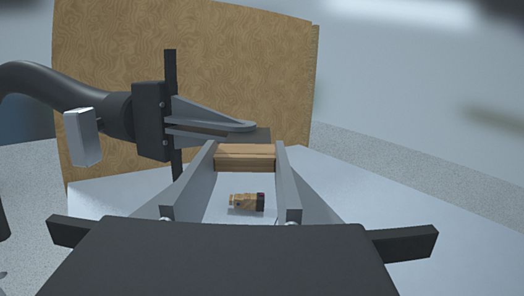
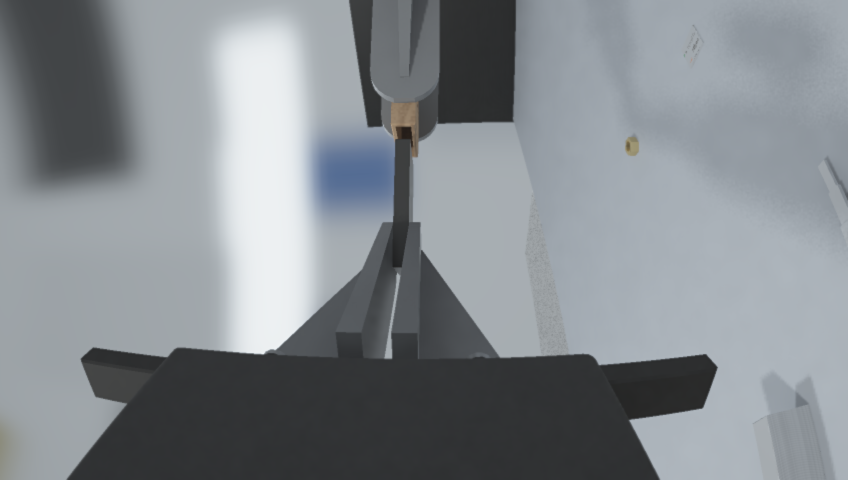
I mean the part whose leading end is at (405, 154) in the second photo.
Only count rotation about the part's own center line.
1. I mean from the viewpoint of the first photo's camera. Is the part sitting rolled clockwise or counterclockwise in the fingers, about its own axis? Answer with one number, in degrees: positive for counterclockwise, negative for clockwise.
0
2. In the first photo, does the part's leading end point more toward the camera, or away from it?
Toward
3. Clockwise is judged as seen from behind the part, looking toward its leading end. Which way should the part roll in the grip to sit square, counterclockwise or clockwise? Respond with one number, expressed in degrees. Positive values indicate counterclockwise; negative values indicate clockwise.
0
